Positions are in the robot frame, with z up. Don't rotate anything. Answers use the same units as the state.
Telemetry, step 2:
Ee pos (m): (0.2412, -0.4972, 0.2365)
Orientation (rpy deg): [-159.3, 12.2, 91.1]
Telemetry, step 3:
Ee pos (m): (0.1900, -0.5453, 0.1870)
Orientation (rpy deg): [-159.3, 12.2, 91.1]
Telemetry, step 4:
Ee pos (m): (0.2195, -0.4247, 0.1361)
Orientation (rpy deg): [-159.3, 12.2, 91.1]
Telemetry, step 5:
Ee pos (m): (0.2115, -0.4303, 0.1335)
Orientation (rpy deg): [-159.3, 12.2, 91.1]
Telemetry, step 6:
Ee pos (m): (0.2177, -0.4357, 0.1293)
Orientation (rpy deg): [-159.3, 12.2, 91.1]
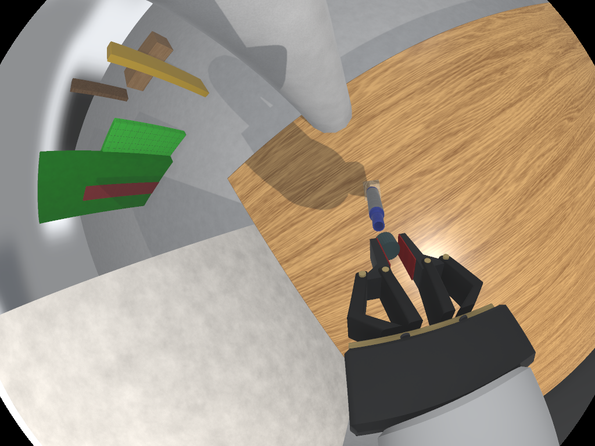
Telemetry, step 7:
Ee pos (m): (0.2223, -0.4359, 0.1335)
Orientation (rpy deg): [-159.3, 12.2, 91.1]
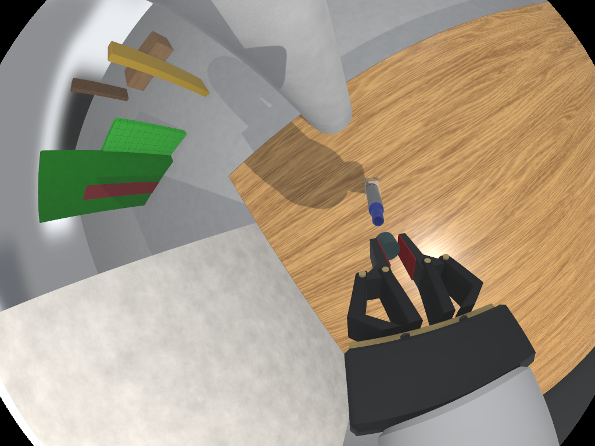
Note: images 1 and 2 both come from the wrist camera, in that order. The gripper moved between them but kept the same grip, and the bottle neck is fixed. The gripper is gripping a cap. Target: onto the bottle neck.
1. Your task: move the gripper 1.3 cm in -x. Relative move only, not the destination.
(-0.0130, 0.0000, 0.0000)
